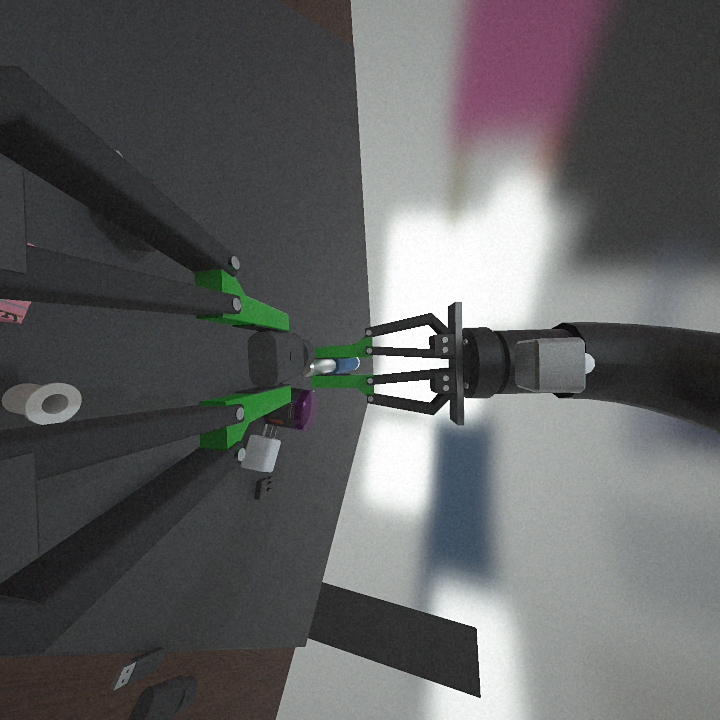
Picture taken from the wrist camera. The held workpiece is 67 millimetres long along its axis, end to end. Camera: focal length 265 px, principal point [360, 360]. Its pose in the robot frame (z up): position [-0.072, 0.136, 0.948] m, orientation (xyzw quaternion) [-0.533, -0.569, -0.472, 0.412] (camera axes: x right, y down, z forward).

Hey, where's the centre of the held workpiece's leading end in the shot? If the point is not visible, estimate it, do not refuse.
[300, 353]
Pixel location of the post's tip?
[304, 368]
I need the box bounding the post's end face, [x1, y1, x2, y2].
[299, 362, 310, 374]
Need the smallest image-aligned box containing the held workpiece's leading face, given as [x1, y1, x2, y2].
[286, 338, 315, 368]
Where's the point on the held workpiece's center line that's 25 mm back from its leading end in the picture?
[290, 355]
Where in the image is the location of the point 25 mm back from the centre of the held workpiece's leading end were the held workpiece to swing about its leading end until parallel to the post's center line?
[284, 353]
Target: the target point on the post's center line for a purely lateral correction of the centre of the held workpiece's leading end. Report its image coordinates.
[300, 368]
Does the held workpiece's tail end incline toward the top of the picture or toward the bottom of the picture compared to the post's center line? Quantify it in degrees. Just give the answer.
3° down
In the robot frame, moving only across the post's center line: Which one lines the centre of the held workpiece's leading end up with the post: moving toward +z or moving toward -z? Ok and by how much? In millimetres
0.7 mm +z
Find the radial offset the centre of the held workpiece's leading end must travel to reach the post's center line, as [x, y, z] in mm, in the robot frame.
[11.1, 0.0, 0.7]
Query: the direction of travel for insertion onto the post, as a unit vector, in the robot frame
[0.00, 1.00, -0.03]
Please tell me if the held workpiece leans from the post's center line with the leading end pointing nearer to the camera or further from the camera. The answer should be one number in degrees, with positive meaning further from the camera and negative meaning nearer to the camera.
8
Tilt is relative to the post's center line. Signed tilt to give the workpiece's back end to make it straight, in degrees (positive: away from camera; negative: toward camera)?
+8°
